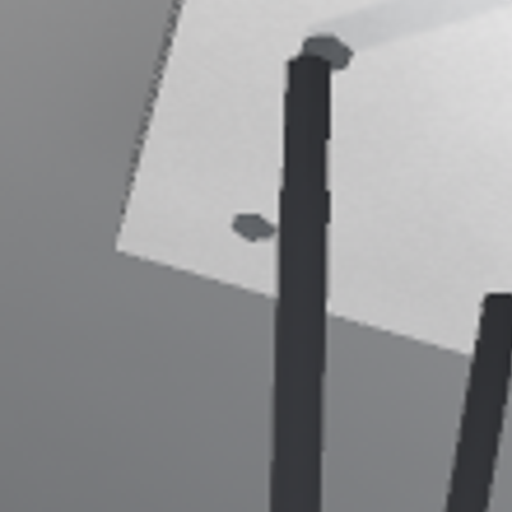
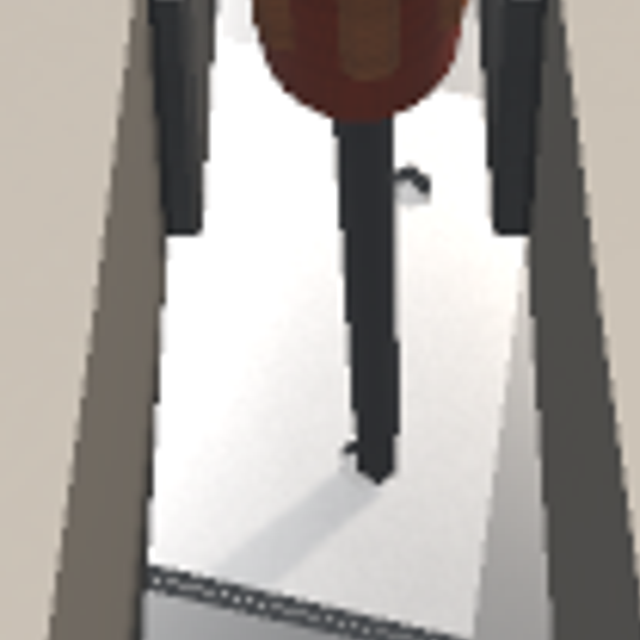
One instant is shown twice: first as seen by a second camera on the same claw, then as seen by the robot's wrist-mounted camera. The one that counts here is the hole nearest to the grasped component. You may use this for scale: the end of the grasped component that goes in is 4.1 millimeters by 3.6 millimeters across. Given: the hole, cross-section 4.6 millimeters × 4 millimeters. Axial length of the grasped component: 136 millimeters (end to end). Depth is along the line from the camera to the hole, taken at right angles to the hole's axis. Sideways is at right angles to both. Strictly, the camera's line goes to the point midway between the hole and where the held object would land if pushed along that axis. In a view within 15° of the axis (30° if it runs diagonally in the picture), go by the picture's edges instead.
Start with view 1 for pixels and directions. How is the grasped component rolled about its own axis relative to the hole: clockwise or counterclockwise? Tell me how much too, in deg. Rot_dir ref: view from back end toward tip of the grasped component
Hard to tell from this view: probably between 10° clockwise and 21° counterclockwise. A closer look or another angle would help.

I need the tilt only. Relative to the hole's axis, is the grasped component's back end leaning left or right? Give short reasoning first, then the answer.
Tip at (308, 66)
30 mm back along its center line: (297, 446)
If it were straight, that would be at (242, 434)
The difference has a component of 55.7 px right
At about 12.45 px/mm, that's 55.7 / 12.45 = 4.5 mm
Its back end leans asin(4.5 / 30) = 9° that way, so its tip points left
Final answer: right

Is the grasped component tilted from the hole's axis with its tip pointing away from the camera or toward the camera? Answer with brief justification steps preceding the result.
If it were straight, the grasped component would be seen about 56° from end-on
It's seen about 58° from end-on
Its back end leans 58 - 56 = 2° away from the camera, so its tip points toward the camera
Final answer: toward
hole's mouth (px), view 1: (325, 53)
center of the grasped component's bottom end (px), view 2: (378, 461)
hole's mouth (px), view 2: (363, 462)
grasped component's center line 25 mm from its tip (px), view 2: (373, 364)
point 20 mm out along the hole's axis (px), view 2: (393, 395)
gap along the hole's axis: 1.5 mm
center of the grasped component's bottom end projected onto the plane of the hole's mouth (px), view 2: (375, 466)
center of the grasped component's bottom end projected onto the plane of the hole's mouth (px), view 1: (311, 48)
